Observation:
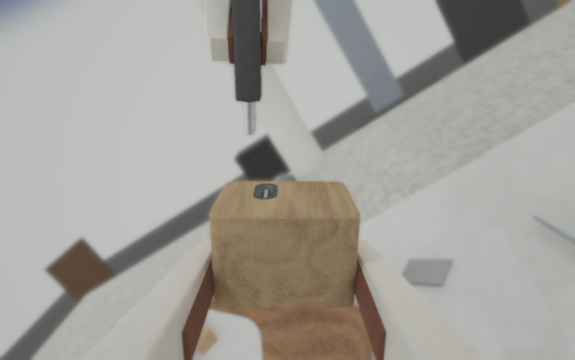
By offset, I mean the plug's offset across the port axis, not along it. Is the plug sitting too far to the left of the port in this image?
Yes
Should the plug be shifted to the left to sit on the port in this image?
No
